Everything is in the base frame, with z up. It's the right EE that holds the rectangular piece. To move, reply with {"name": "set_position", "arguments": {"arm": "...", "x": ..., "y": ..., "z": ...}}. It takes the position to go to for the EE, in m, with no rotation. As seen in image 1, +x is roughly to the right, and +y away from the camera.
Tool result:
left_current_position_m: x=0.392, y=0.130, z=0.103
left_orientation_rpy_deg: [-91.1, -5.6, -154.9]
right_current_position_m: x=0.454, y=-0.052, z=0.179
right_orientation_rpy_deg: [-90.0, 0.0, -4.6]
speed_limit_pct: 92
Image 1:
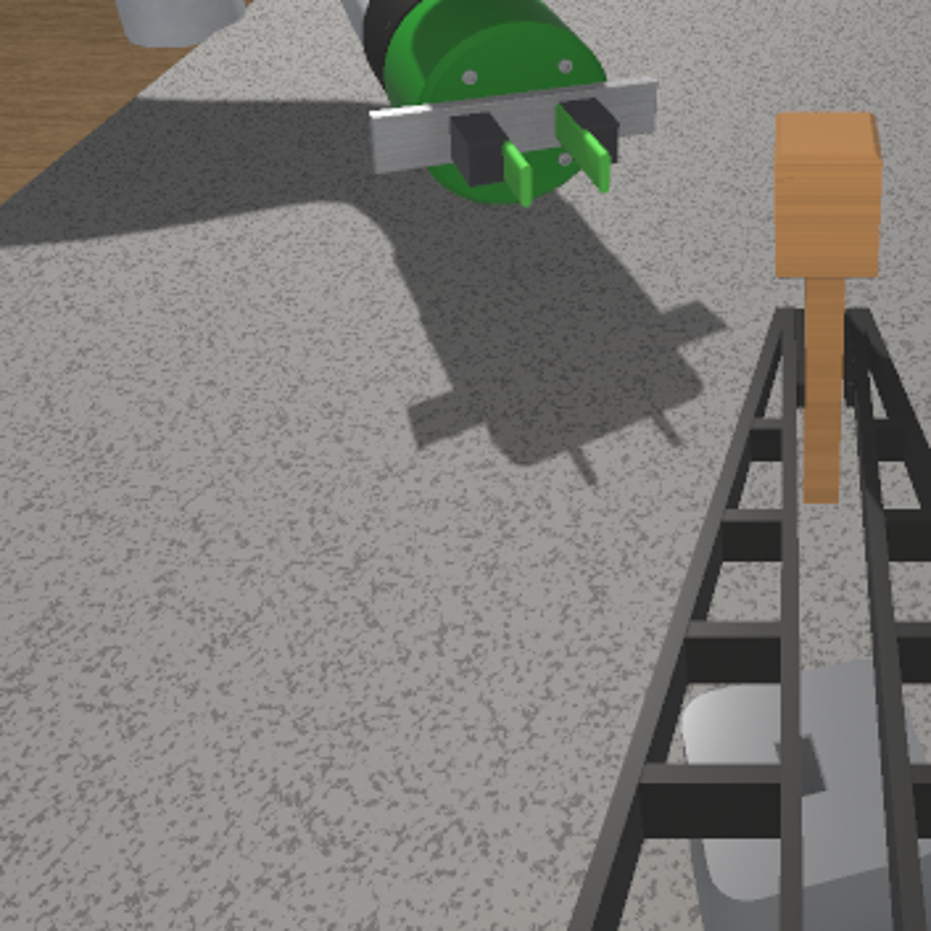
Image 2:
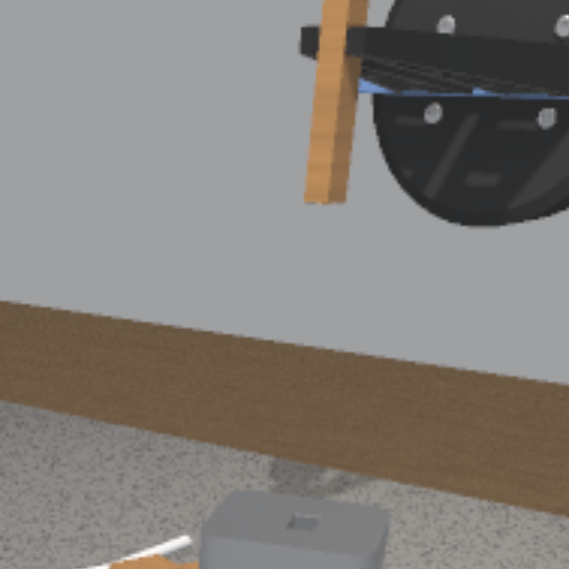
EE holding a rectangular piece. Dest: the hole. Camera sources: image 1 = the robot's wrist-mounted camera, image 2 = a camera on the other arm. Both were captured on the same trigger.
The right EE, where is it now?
x=0.454, y=-0.052, z=0.179
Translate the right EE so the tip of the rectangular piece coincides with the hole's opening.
{"name": "set_position", "arguments": {"arm": "right", "x": 0.451, "y": -0.053, "z": 0.106}}
